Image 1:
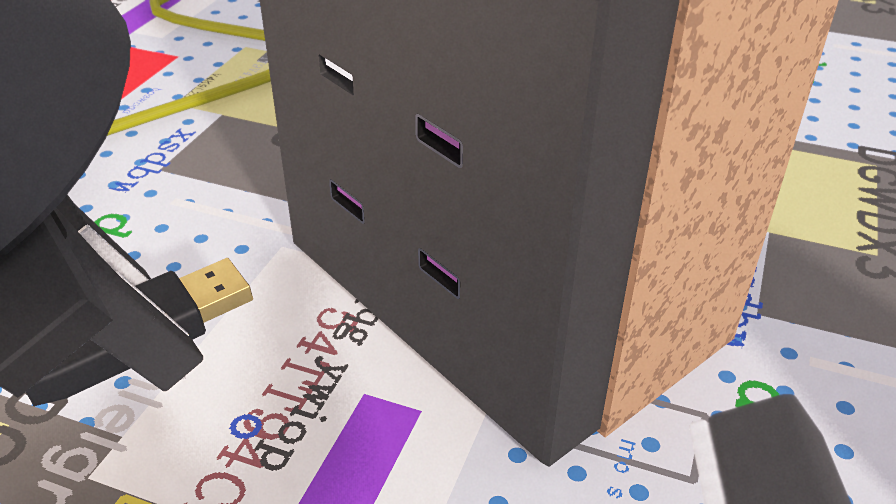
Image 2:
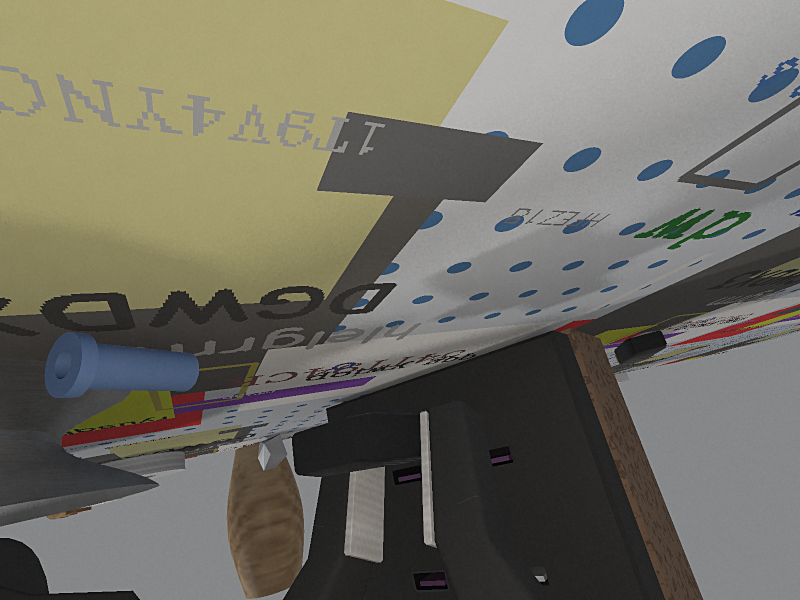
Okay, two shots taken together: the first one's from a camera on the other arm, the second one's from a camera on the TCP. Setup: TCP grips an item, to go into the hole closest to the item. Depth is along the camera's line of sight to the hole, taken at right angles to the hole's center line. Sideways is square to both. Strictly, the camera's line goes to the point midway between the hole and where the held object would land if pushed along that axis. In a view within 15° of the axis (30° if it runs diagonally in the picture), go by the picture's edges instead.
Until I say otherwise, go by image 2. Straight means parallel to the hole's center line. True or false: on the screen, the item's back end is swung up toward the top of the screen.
True
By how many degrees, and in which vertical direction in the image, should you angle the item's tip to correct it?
3° up
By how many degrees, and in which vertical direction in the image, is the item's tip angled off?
3° down
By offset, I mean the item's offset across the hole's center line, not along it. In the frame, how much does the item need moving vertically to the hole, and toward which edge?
8.7 mm, toward the bottom edge
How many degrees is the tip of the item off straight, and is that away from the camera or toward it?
6°, away from the camera
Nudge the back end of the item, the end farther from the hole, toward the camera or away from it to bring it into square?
Away from it
